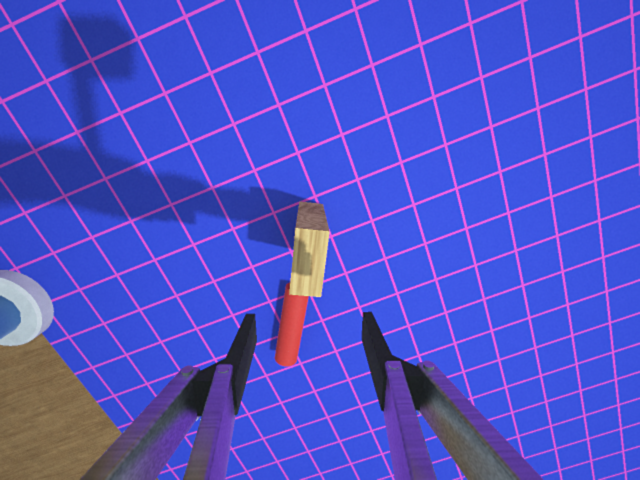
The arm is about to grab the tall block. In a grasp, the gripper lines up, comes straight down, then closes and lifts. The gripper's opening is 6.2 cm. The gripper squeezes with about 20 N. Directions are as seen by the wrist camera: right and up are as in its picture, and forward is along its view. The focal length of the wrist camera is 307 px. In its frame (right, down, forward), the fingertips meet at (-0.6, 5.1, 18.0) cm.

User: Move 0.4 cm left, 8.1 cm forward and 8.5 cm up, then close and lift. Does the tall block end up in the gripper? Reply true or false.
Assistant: false

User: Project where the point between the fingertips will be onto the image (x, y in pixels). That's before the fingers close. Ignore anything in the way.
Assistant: (307, 200)

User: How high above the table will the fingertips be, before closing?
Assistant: 7.7 cm
